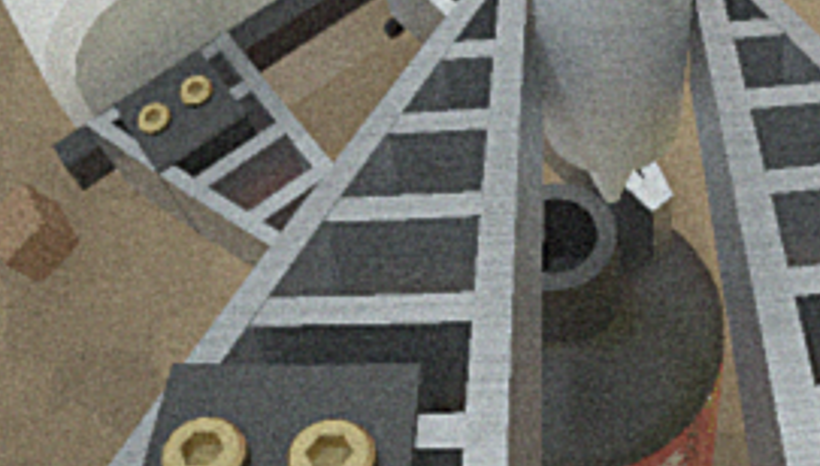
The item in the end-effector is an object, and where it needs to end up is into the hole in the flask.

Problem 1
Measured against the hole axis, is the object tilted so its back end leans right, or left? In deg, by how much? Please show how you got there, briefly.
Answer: Tip at (611, 195)
30 mm back along its center line: (612, 50)
If it were straight, that would be at (597, 50)
The difference has a component of 15.0 px right
At about 9.48 px/mm, that's 15.0 / 9.48 = 1.6 mm
Its back end leans asin(1.6 / 30) = 3° that way, so its tip points left
Answer: 3° right
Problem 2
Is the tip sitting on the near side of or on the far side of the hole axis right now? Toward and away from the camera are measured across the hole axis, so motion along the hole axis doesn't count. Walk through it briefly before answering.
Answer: Tip at (611, 195), hole at (554, 235)
Gap along the axis ≈ 5.6 mm
Pushed straight in, it lands at (613, 216)
Its miss has a component of 10.3 px to the far side
Scale that way ≈ 6.61 px/mm
Offset = 10.3 / 6.61 = 1.6 mm
Answer: Far side
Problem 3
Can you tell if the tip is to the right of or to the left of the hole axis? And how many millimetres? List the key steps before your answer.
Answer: Tip at (611, 195), hole at (554, 235)
Gap along the axis ≈ 5.6 mm
Pushed straight in, it lands at (613, 216)
Its miss has a component of 60.7 px right
Scale that way ≈ 7.65 px/mm
Offset = 60.7 / 7.65 = 7.9 mm
Answer: 7.9 mm right
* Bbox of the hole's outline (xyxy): [511, 198, 597, 273]
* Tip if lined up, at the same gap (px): (550, 214)
